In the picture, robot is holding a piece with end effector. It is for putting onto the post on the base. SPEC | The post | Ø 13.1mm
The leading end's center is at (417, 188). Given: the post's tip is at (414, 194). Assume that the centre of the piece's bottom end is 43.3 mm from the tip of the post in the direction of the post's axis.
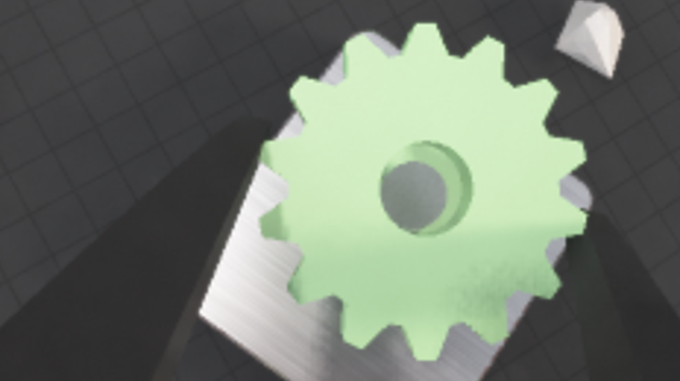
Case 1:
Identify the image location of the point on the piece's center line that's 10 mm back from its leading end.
(426, 188)
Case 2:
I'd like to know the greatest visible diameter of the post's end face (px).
67 px
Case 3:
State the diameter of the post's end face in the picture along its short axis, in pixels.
66 px
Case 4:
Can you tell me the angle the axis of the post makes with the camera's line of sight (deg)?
9°
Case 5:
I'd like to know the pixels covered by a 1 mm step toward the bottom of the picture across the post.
5.2
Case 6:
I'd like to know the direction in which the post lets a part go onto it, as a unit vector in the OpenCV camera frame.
[-0.17, 0.22, 0.96]
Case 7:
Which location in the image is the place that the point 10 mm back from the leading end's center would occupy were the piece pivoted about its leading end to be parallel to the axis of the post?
(427, 181)
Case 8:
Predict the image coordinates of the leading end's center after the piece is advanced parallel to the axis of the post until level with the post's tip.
(388, 211)
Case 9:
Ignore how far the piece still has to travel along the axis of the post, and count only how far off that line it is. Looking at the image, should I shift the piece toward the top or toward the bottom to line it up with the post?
Shift it toward the top of the image.
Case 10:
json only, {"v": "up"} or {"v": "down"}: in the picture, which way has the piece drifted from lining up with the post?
{"v": "down"}
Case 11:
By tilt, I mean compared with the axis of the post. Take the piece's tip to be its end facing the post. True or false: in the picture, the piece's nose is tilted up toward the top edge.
True
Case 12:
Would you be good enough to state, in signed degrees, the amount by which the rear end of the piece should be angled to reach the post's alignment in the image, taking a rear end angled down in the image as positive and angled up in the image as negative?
-6°
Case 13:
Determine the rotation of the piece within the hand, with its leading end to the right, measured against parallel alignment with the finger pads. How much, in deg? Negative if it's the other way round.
-1
